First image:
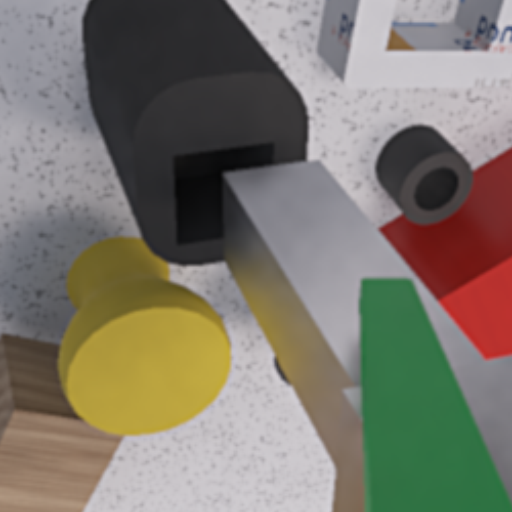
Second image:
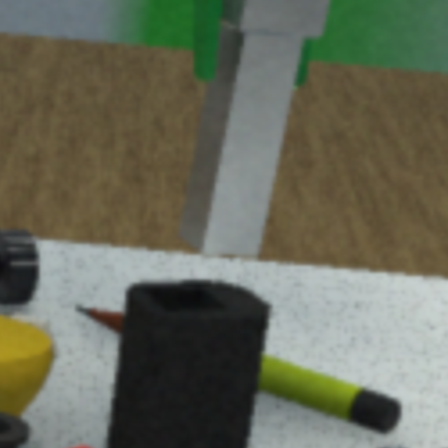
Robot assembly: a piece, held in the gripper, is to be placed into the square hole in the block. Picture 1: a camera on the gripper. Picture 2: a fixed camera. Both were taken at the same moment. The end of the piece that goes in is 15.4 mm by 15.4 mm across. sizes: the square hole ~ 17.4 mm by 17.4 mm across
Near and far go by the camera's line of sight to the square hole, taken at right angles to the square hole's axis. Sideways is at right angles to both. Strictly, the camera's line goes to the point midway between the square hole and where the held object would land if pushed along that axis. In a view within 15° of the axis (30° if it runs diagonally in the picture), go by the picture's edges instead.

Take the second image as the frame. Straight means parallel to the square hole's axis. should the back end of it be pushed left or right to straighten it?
left

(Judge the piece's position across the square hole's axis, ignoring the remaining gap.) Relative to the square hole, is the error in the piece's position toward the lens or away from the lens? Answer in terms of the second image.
Toward the lens

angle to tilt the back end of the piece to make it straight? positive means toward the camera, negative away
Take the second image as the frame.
+2°

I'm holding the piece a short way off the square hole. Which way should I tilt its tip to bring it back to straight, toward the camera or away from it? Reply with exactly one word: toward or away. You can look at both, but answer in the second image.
away

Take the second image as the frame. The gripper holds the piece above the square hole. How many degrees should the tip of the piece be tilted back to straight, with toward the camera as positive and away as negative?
-2°

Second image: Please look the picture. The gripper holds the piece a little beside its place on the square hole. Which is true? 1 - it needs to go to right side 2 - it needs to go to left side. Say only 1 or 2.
2

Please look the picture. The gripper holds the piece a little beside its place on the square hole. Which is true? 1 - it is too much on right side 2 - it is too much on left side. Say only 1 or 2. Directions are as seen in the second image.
1
